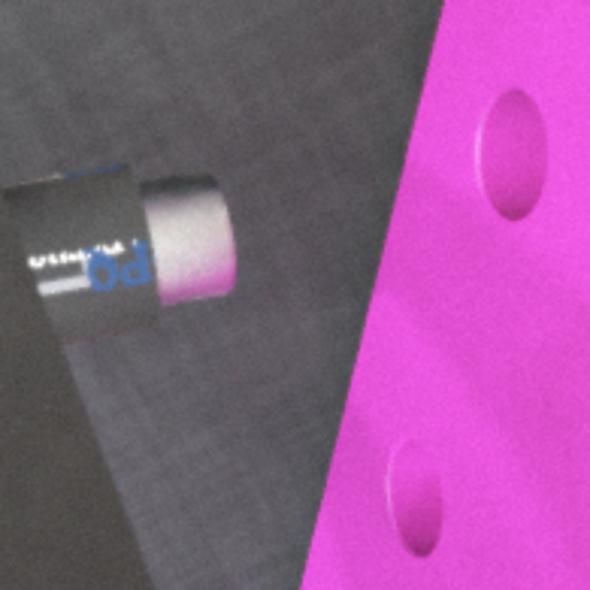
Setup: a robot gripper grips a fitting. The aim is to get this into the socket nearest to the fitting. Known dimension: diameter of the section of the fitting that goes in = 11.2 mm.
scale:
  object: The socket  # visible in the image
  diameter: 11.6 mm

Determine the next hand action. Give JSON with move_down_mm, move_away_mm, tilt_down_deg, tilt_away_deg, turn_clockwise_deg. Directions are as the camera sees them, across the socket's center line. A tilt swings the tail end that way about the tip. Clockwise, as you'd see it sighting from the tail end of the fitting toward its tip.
{"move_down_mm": -6.4, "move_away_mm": -3.9, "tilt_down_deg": -9, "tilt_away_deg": -7, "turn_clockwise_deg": 0}
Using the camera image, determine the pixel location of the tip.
[218, 231]
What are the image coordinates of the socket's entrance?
[509, 155]
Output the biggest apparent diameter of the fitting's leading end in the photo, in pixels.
120 px
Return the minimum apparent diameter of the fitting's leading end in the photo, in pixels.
26 px
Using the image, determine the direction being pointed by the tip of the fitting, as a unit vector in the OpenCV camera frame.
[0.98, -0.18, 0.02]
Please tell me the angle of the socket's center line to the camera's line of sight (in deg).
60°
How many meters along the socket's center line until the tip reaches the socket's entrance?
0.0256 m
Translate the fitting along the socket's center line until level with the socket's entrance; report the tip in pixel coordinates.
[487, 226]
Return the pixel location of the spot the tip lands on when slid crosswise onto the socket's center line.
[233, 158]
